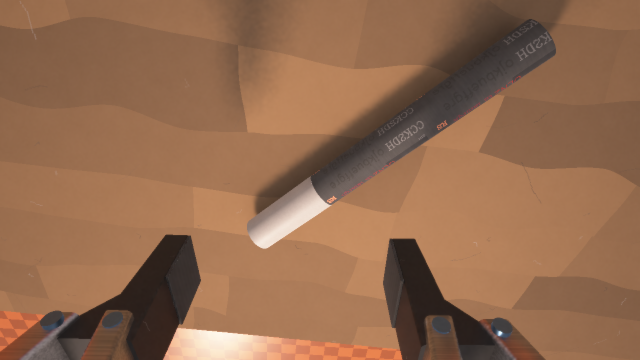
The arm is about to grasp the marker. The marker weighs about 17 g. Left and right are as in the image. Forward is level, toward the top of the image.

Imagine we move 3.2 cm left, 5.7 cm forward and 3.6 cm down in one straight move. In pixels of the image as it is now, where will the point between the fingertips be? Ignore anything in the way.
[207, 76]

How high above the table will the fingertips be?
0.9 cm

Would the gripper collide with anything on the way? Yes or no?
No

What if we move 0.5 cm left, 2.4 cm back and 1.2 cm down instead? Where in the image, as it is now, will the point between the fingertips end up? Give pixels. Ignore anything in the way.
[283, 282]

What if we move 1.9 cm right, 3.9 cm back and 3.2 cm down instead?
[336, 273]

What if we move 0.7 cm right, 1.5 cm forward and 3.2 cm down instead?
[313, 181]

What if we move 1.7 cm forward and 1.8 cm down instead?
[293, 194]

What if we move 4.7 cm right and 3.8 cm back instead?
[405, 328]

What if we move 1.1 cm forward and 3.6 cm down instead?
[296, 184]

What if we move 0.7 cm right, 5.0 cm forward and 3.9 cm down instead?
[312, 95]
